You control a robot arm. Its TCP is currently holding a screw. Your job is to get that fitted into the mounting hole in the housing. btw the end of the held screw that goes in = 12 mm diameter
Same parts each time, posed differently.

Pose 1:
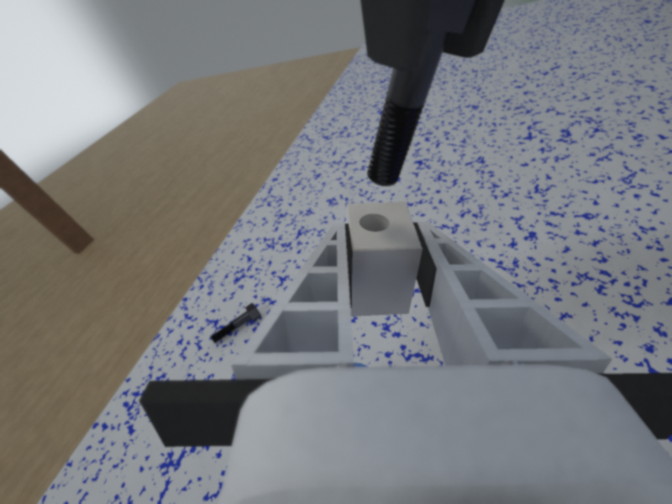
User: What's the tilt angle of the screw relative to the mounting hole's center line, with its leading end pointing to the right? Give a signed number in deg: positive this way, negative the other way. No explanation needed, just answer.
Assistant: -9
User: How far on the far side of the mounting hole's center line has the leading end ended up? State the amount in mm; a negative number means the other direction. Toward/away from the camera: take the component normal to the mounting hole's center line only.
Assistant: -2
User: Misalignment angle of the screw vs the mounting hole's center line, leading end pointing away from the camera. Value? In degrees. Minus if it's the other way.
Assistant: 9
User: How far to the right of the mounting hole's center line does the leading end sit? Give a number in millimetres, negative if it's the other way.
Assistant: 2
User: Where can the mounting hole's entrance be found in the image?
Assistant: (374, 222)

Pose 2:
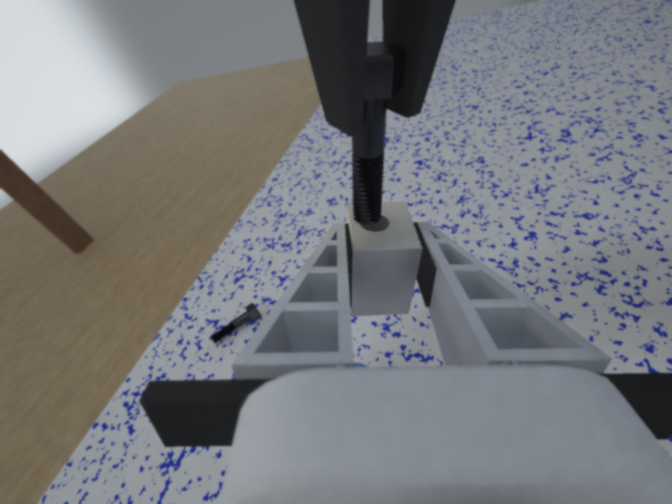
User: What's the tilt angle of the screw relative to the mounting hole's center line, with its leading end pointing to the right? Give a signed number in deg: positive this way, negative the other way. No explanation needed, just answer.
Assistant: 2
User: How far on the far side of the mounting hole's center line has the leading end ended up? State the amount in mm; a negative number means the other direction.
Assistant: 3
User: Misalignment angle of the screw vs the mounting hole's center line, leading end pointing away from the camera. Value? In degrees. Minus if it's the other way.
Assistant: 2
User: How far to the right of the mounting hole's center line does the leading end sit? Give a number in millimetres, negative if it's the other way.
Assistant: -3
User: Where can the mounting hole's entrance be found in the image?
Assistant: (374, 222)

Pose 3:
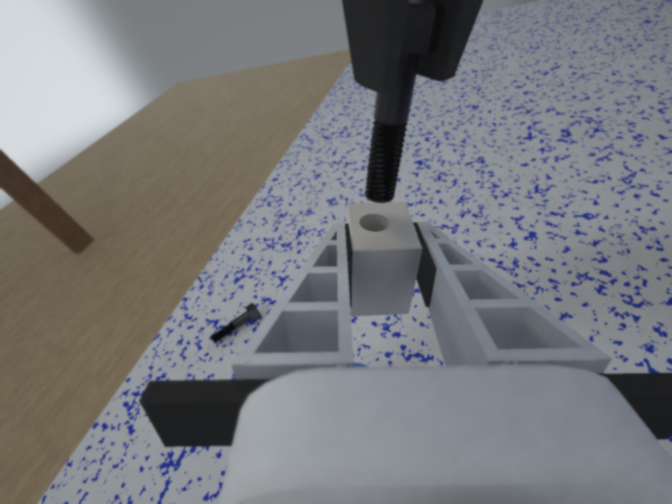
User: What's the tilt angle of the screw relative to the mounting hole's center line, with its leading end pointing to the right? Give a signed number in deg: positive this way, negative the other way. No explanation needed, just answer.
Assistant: -3
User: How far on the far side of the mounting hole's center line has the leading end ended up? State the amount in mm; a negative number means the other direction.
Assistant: 2
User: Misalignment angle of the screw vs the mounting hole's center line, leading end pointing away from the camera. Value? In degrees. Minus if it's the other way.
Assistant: -2
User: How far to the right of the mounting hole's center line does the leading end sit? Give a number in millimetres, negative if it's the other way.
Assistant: 1
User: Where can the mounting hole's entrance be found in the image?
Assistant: (374, 222)

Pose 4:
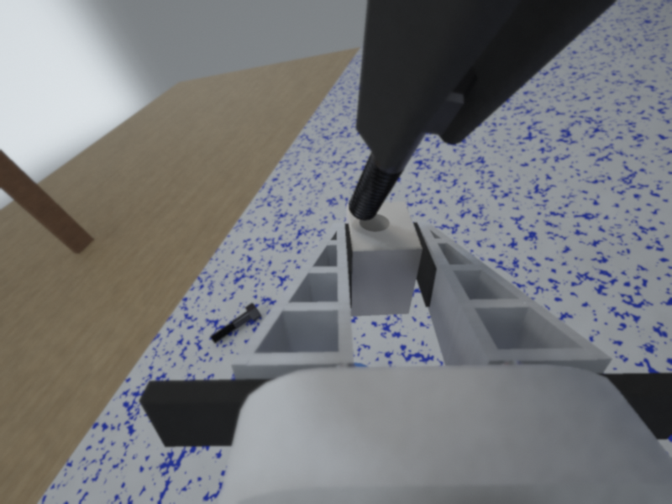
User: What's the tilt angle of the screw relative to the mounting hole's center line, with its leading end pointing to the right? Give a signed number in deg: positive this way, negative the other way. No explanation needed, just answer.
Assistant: -15
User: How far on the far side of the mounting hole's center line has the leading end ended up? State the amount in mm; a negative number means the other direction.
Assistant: -3
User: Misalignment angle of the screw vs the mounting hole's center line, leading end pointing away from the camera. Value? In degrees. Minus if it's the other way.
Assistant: 22
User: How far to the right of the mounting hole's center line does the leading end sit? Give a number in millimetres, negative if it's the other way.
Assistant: -5
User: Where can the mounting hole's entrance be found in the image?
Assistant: (374, 222)

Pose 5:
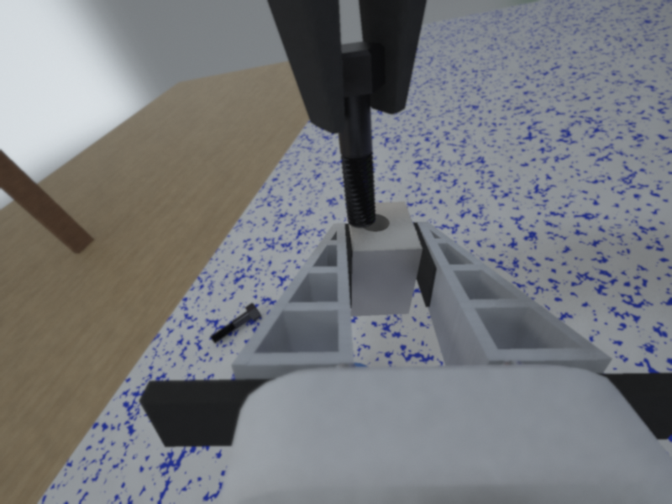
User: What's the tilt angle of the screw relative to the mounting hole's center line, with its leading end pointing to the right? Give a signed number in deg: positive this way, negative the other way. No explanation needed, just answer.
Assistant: 6
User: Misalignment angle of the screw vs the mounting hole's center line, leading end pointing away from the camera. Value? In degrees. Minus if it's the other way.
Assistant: -2
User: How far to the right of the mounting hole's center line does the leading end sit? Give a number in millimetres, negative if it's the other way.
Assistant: -5
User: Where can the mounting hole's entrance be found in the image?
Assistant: (374, 222)

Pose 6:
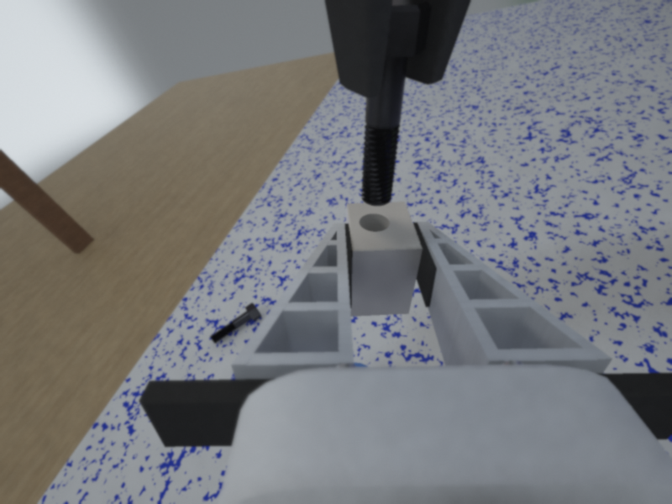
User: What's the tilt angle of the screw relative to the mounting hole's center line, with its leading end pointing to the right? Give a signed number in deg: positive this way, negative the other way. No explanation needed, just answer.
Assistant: 0
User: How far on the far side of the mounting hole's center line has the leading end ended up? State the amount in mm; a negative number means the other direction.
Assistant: 0
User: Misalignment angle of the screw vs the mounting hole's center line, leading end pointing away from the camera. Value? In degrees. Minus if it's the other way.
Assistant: 0
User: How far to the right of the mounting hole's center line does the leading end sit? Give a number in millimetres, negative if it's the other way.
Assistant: 0
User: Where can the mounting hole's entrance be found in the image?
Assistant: (374, 222)

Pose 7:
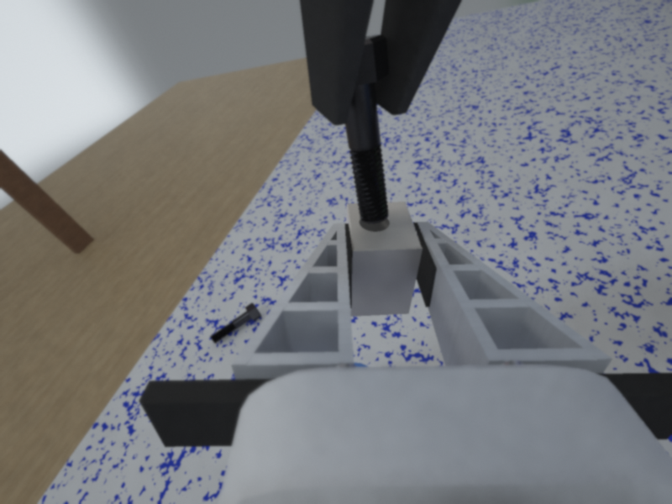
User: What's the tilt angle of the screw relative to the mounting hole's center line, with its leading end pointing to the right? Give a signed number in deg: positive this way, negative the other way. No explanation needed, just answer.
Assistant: 11
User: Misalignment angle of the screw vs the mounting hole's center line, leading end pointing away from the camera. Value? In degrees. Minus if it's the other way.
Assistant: -6
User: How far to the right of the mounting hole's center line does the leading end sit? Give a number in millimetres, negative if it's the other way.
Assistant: 0
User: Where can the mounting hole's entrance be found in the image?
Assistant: (374, 222)

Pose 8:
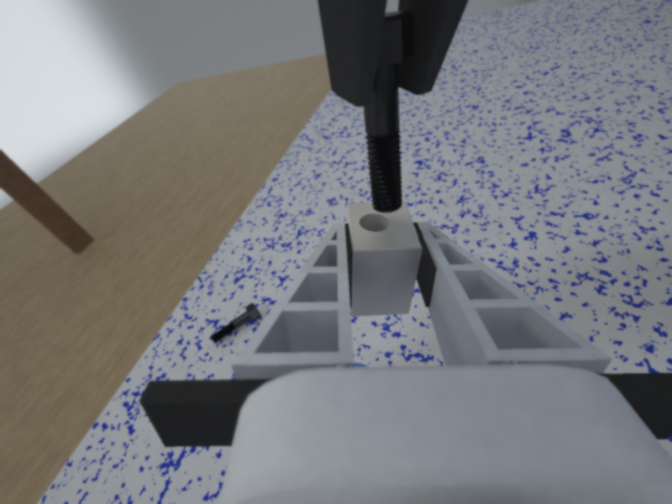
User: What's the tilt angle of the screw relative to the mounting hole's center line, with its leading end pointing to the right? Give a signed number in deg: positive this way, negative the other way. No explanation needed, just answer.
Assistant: 8
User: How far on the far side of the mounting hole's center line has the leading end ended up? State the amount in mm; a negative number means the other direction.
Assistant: 0
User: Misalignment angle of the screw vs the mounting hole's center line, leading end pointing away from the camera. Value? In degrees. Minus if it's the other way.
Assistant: -3
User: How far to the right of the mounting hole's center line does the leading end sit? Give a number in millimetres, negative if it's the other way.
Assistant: 4
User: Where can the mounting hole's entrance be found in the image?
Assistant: (374, 222)
